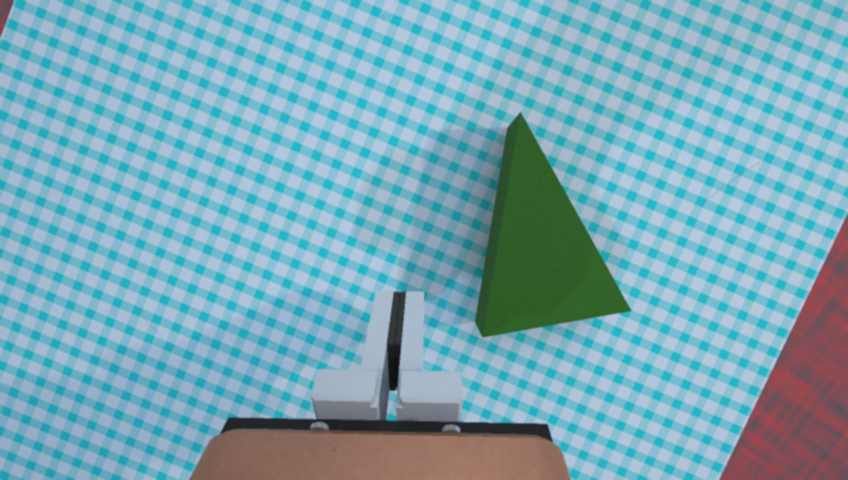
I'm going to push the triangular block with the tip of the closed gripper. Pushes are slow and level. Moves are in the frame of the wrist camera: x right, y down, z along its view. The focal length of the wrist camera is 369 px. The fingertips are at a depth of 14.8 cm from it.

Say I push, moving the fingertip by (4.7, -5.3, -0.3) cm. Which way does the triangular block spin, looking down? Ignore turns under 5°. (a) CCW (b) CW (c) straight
b

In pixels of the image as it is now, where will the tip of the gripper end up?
(520, 181)
